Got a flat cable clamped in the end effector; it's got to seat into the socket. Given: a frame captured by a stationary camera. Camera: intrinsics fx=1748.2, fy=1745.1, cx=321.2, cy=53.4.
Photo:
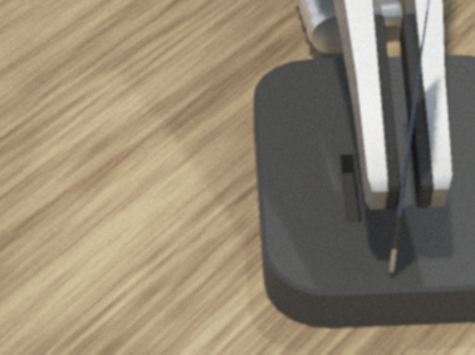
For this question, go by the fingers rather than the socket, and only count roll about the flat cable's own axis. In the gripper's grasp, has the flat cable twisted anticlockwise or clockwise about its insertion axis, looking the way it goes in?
Clockwise
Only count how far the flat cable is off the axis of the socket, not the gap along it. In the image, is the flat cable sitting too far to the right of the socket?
Yes
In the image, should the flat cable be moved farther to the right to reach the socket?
No
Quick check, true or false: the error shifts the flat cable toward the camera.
True
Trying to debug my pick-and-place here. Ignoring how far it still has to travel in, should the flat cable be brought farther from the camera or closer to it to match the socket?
Farther
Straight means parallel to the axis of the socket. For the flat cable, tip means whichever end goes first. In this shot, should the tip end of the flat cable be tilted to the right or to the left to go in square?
It should be tilted to the right.
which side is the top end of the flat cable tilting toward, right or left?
right
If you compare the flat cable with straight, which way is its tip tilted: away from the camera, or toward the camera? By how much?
Toward the camera, 1.9 degrees
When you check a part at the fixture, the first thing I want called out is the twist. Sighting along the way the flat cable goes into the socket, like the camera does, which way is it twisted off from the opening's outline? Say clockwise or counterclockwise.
clockwise
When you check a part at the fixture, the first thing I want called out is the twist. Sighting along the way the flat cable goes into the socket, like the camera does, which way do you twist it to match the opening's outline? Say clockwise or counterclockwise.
counterclockwise
